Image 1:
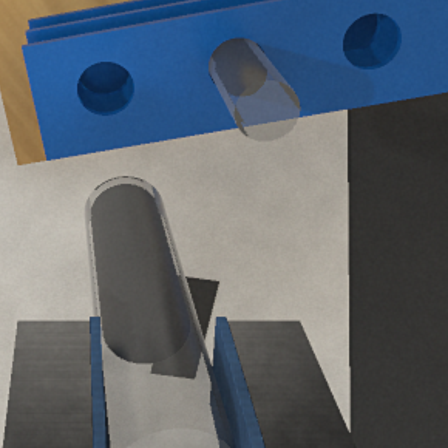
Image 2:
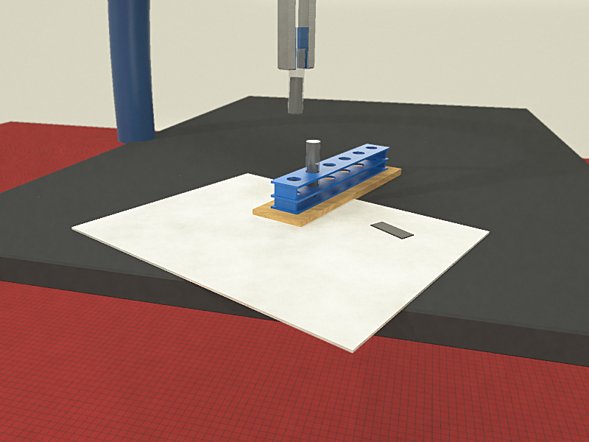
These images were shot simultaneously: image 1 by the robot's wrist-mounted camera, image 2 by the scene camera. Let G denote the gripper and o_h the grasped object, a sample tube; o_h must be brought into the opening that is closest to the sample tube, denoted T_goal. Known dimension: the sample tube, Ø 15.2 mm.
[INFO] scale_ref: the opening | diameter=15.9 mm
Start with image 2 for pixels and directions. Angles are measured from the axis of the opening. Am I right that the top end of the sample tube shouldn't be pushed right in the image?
Yes
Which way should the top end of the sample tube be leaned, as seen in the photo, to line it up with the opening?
Left
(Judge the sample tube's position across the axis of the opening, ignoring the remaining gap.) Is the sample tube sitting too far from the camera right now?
Yes
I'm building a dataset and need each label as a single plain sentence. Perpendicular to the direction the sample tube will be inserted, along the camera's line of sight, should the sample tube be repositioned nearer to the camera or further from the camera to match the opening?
It should be repositioned nearer to the camera.
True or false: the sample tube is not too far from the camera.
False
